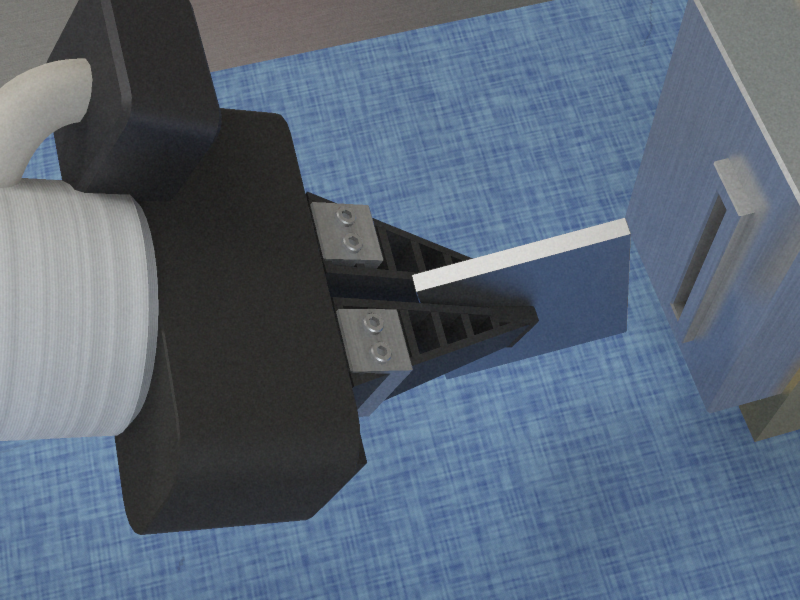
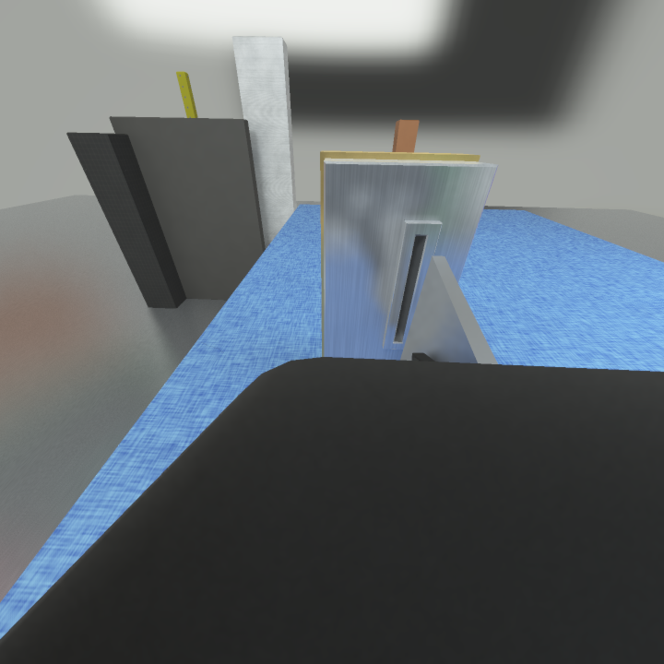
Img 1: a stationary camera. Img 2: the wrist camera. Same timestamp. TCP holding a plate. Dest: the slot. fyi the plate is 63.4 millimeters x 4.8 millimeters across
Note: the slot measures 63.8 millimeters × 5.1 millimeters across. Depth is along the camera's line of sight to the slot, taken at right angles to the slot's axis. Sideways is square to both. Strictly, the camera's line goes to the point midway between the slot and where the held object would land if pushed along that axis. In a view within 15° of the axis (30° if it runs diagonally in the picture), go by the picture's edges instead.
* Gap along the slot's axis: 20.5 mm
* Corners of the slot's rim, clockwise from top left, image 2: (415, 235), (426, 236), (402, 342), (394, 342)
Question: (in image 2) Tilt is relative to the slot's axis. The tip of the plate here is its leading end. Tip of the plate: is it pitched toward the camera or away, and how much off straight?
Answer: Toward, 5°
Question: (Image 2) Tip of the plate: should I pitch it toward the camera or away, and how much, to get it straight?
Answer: Away, 5°
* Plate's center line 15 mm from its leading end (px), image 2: (424, 339)
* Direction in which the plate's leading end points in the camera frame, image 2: [0.07, -0.70, 0.71]
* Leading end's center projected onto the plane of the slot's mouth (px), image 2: (408, 296)
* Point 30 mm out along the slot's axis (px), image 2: (423, 328)
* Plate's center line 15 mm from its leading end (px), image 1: (573, 293)
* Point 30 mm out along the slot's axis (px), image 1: (594, 288)
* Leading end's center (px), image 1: (626, 279)
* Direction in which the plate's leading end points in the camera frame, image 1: [0.96, -0.26, -0.05]
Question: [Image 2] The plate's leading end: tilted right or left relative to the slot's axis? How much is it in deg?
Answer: Right, 7°
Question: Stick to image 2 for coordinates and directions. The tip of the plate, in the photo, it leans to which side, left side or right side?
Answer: right
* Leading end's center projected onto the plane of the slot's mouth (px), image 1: (695, 261)
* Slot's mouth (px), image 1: (695, 261)
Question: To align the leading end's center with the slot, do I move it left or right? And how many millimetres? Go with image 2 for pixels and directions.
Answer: 0.0 mm
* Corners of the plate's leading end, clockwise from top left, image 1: (625, 217), (631, 233), (626, 331), (622, 317)
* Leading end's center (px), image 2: (418, 317)
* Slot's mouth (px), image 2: (408, 296)
